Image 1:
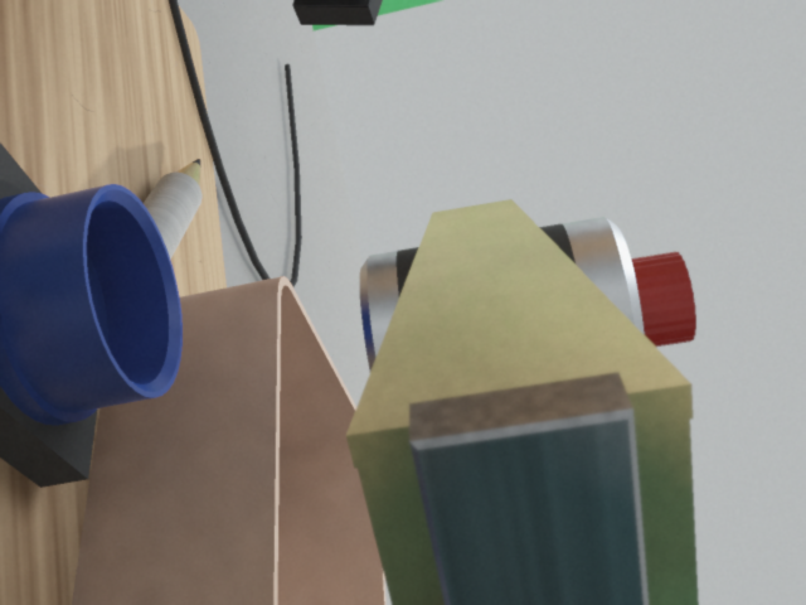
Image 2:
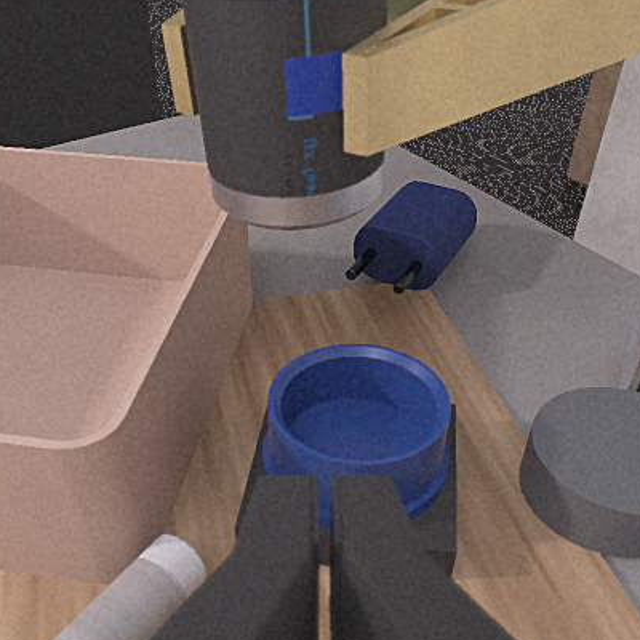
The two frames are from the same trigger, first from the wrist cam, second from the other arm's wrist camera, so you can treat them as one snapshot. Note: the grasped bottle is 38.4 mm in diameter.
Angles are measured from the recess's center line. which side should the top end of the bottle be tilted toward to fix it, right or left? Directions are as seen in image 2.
right
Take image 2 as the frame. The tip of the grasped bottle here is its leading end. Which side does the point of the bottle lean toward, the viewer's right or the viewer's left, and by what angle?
The viewer's right, 3°
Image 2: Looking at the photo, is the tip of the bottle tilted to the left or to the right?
To the right.
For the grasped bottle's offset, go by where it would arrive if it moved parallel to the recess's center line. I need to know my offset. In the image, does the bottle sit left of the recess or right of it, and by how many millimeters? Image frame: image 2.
Left of it, 16 mm
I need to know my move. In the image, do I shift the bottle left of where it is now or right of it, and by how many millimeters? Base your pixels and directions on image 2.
Right of it, 16 mm
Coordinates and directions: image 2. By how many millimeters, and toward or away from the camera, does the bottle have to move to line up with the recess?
15 mm toward the camera.
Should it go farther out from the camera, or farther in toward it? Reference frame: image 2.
Farther in toward the camera, 15 mm.
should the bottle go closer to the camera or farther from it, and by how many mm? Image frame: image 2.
closer to the camera, 15 mm
